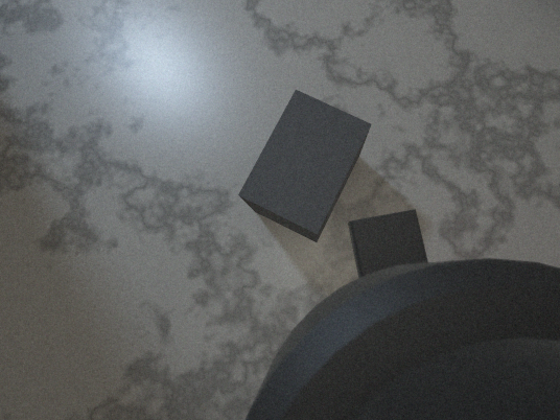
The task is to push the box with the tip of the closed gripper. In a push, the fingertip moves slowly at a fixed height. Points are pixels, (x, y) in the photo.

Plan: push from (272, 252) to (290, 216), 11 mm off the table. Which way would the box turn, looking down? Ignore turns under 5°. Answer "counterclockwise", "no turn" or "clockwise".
no turn
